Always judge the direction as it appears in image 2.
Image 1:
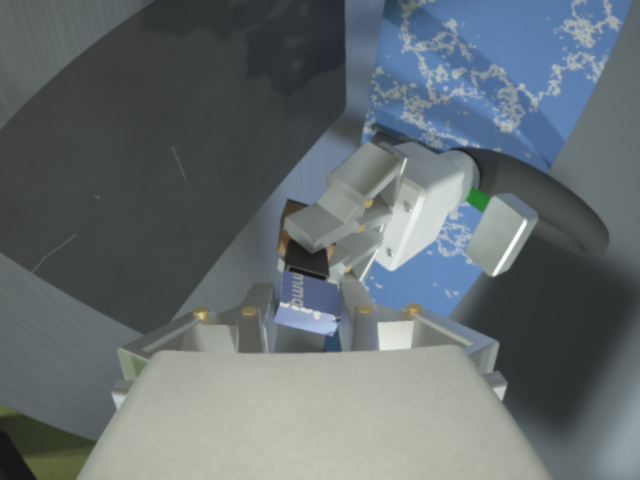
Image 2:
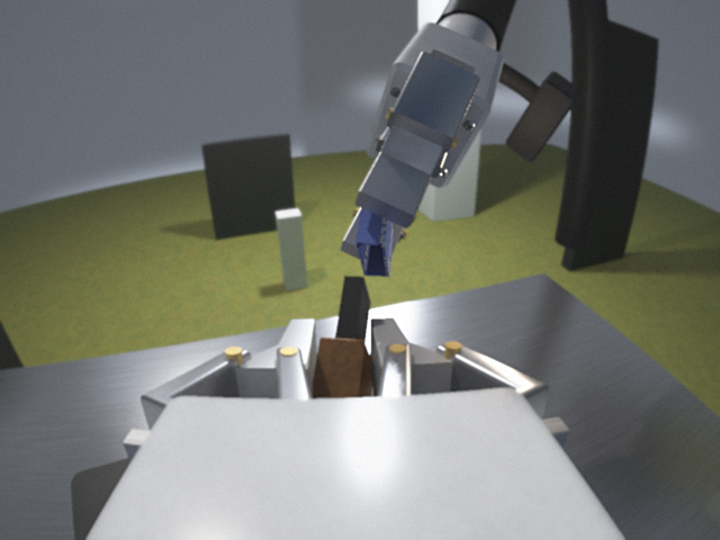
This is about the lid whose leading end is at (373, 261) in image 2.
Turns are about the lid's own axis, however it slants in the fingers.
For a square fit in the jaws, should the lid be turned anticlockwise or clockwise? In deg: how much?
Clockwise, 20°
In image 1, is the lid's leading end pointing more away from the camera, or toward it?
Away
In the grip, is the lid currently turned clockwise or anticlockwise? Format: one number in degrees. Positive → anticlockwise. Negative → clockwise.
20
